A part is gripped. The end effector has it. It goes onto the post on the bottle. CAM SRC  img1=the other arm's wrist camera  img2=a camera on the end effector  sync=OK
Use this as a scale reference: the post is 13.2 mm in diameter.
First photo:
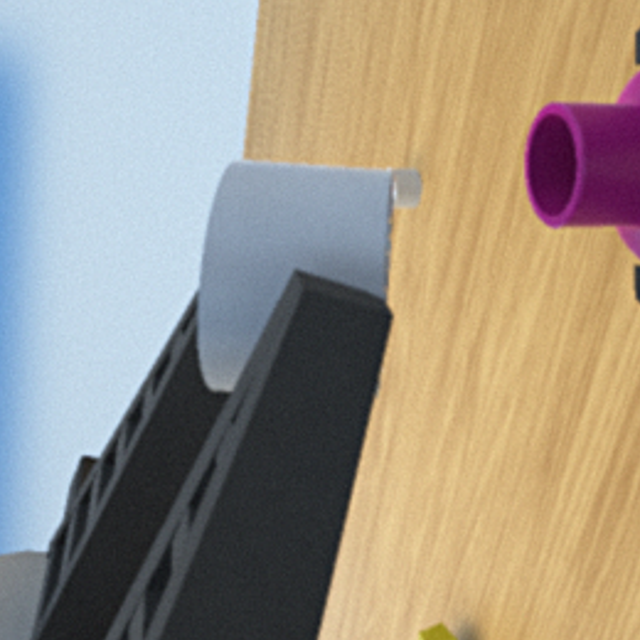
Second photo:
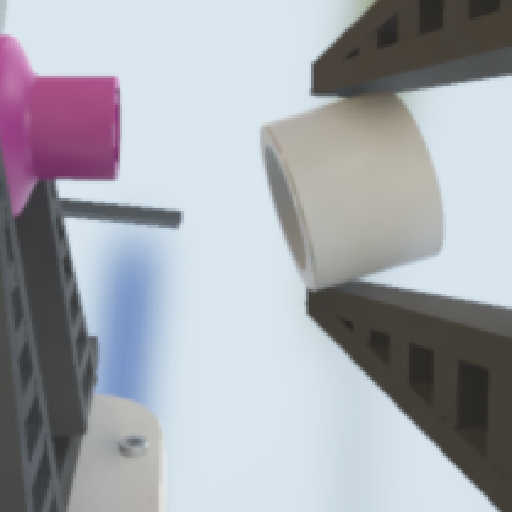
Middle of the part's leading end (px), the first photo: (387, 282)
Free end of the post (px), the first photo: (550, 165)
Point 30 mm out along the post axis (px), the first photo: (257, 164)
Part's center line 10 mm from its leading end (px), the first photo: (272, 275)
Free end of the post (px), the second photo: (118, 128)
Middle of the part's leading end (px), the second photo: (284, 207)
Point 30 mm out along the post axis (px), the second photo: (361, 130)
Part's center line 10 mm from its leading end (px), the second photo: (371, 182)
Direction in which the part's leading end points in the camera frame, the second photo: [-0.96, 0.28, 0.08]
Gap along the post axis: 19.6 mm
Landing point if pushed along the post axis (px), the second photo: (112, 205)
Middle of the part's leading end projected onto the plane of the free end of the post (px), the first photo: (587, 273)
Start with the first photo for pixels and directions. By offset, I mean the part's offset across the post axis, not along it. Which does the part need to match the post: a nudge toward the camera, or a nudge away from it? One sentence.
It needs a nudge away from the camera.
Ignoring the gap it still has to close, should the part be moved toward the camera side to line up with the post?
No
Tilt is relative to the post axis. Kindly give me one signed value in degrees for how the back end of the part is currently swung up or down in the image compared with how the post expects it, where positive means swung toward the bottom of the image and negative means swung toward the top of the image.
-5°
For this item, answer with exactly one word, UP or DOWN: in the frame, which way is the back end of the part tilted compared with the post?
UP
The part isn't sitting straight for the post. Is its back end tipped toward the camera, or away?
Away
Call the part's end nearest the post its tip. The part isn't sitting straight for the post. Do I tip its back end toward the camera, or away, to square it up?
Toward
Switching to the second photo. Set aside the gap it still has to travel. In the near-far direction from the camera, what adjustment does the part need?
Move it farther from the camera.
